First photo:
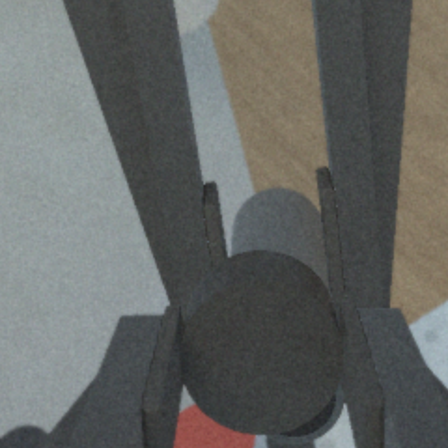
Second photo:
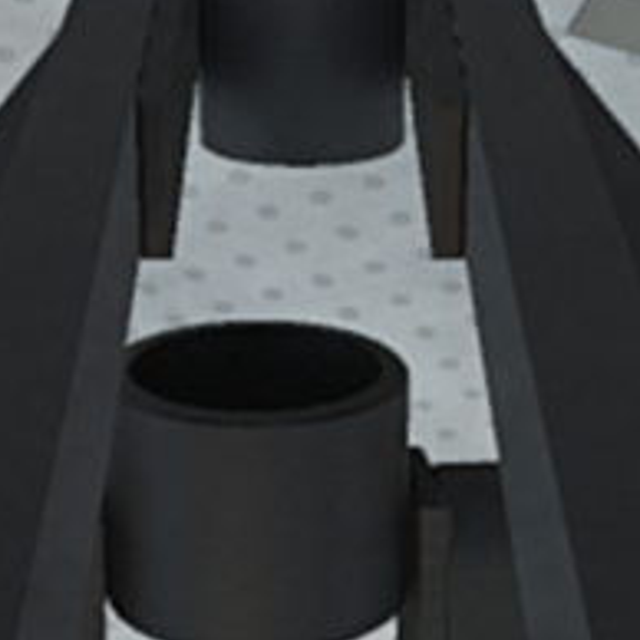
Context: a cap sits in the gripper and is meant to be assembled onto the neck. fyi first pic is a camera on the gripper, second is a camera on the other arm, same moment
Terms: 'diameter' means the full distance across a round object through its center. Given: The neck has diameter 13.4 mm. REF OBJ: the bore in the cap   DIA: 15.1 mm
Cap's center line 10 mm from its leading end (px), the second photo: (256, 526)
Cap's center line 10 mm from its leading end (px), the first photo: (261, 348)

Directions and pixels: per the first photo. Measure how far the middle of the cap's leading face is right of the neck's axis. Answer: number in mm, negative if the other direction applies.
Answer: -3.7

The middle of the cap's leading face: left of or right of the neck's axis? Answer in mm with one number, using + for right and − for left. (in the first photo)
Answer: -3.7
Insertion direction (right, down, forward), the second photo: [0.00, -0.98, -0.18]
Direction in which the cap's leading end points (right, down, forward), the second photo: [0.00, -0.98, -0.18]
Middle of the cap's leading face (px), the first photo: (260, 322)
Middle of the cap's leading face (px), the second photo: (255, 366)

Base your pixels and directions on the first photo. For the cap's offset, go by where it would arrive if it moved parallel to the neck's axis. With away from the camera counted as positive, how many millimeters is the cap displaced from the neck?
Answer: -14.2 mm
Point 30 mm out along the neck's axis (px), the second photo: (303, 577)
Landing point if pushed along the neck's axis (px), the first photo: (260, 299)
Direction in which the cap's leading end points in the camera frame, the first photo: [-0.01, -0.32, 0.95]
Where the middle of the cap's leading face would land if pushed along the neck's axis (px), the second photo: (254, 201)

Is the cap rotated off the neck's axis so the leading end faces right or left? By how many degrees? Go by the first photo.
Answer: 0°
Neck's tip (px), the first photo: (294, 399)
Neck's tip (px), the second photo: (302, 143)

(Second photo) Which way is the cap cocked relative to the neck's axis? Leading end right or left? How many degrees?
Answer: 0°
